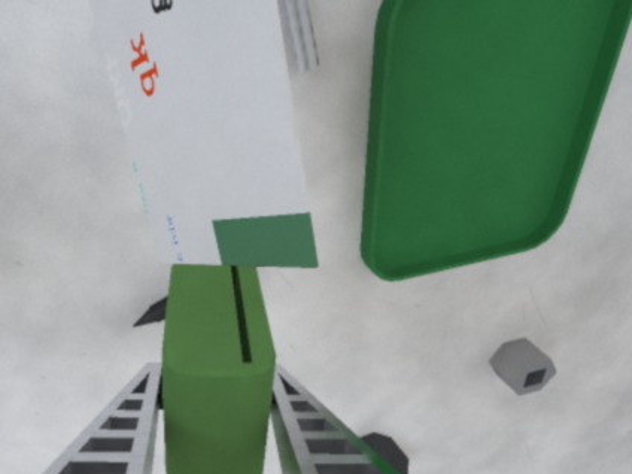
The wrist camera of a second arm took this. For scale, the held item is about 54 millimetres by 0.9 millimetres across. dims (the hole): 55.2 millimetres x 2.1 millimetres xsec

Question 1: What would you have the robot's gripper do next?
Tilt the held item's tail end 15° to the right and 11° toward the viewer, pivoting on its leading end. Turn it 38° clockwise, as seen from its tail end. Move the held item 3.9 mm to the right and 11.7 mm away from the viewer. Then guide it straight in.
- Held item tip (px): (224, 264)
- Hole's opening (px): (239, 302)
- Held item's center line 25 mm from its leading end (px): (198, 146)
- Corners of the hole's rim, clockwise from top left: (229, 260), (236, 260), (252, 362), (242, 361)
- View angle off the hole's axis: 63°
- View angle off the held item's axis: 78°
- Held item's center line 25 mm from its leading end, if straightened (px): (229, 145)
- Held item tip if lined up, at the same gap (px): (242, 246)
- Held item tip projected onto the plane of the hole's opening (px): (222, 324)
